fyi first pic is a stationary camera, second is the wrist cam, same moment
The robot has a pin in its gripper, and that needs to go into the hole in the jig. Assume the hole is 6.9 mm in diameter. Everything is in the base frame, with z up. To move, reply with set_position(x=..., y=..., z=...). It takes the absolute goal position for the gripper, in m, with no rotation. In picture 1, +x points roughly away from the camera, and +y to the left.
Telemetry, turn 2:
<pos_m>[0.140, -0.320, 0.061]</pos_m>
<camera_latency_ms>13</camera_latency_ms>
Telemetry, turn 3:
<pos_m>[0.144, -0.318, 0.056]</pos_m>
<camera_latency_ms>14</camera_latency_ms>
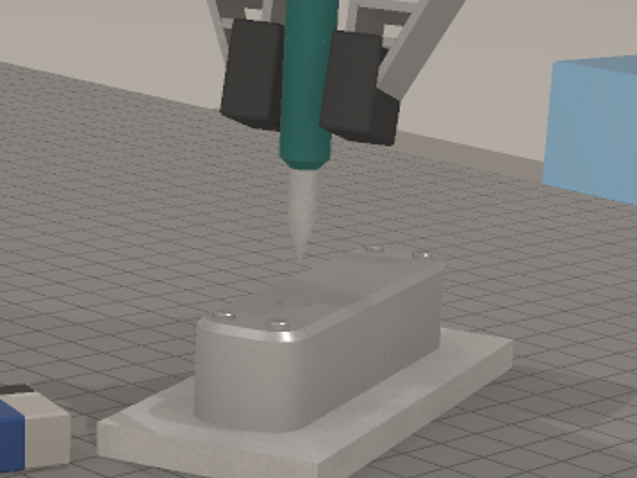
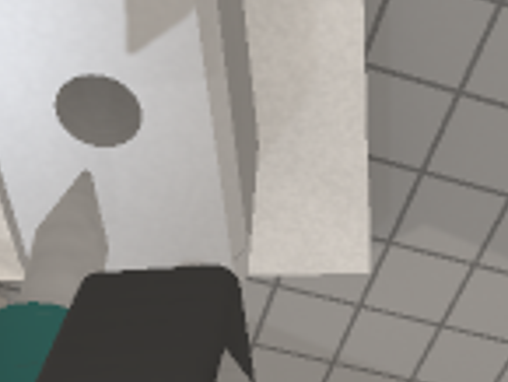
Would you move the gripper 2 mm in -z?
set_position(x=0.144, y=-0.318, z=0.054)
